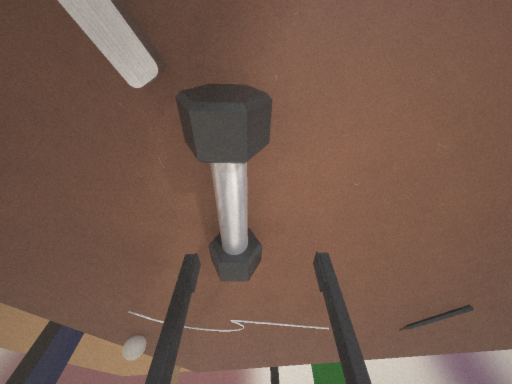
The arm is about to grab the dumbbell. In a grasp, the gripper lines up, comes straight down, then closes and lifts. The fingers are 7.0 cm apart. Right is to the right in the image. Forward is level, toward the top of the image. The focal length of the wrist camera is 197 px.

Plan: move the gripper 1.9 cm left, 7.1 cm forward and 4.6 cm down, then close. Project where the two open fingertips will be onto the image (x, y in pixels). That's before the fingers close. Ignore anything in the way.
[161, 114] and [285, 112]

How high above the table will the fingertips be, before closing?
2.2 cm

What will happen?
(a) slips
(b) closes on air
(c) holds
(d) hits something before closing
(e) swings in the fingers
e
